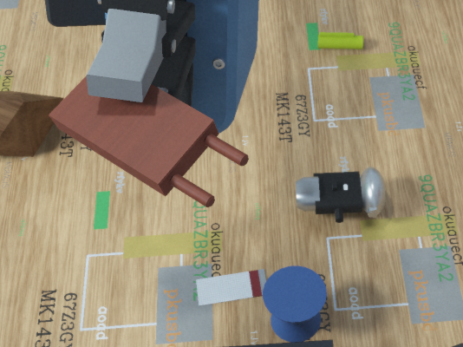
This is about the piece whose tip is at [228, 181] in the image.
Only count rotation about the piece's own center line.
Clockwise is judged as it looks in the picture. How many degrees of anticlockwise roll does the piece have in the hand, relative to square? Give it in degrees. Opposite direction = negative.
24
